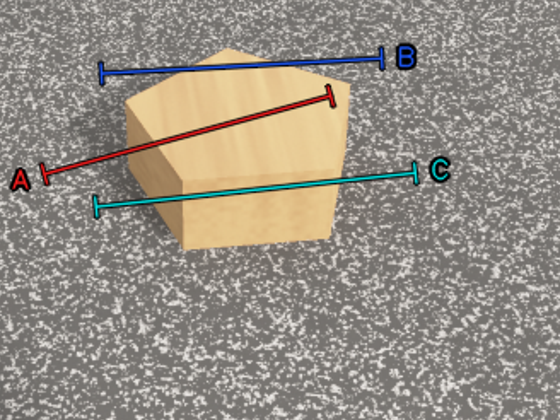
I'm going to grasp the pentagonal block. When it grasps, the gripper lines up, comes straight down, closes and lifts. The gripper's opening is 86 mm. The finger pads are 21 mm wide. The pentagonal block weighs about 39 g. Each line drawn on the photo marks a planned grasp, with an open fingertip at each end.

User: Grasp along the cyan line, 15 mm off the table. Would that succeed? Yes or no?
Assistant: Yes
